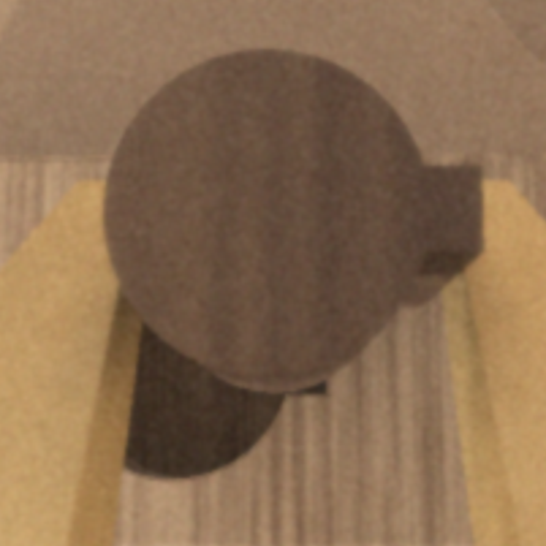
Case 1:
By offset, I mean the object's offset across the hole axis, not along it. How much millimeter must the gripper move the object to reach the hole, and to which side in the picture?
9.1 mm to the left
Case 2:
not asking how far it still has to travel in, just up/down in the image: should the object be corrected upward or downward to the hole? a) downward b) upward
a
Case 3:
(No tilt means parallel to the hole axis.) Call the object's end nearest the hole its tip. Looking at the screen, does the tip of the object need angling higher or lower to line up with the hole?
Lower
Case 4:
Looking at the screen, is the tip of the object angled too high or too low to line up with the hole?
Too high
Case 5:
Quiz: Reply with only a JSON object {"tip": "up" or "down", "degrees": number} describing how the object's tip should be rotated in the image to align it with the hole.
{"tip": "down", "degrees": 2}
